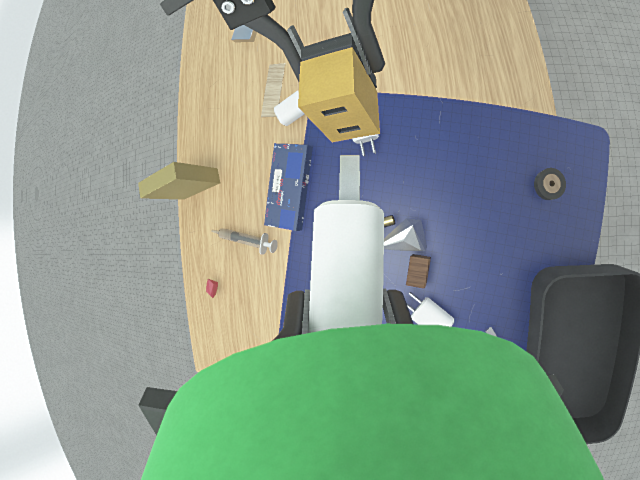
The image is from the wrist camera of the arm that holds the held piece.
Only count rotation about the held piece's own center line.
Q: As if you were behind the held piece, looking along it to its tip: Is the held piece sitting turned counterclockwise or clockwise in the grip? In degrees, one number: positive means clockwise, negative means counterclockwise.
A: -7
